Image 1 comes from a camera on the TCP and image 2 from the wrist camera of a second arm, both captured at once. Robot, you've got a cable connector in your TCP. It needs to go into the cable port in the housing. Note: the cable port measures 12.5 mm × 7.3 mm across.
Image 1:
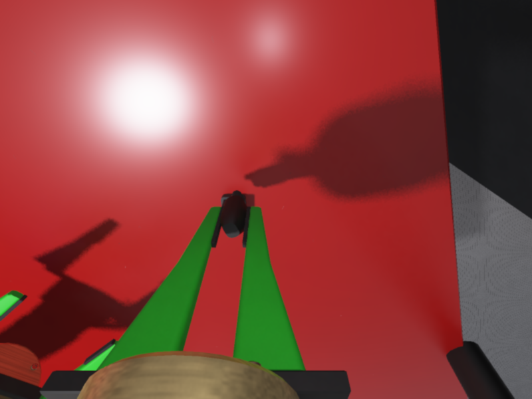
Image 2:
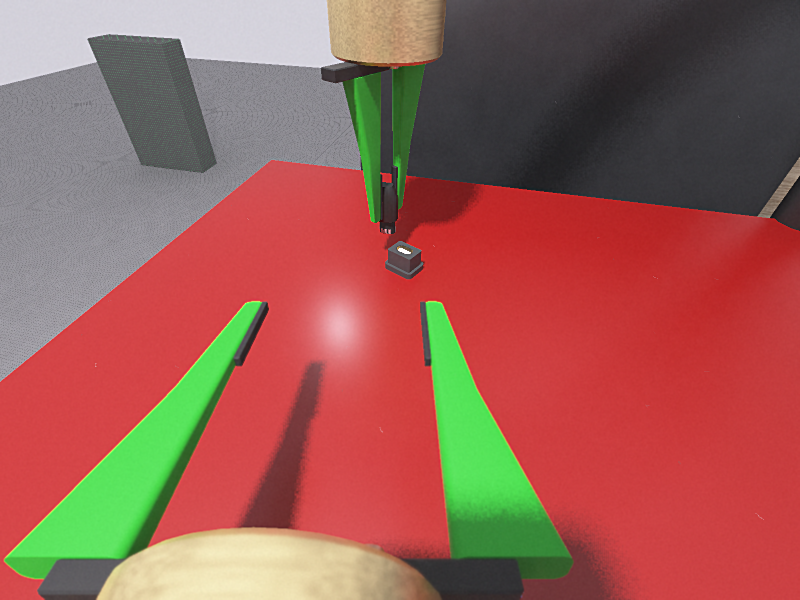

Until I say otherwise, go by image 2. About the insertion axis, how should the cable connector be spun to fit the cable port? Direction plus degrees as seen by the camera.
CW 22.7°

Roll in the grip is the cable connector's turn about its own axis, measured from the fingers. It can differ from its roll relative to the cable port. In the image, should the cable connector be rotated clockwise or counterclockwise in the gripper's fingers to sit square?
clockwise

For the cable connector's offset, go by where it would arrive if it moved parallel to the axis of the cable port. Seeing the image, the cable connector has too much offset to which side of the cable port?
The left

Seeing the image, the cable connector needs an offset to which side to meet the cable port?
The right

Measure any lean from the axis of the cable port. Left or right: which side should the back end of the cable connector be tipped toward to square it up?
Right

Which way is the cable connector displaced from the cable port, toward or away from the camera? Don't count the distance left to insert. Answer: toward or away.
away

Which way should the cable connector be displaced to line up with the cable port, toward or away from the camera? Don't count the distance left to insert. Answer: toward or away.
toward

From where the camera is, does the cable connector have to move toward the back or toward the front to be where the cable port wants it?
front
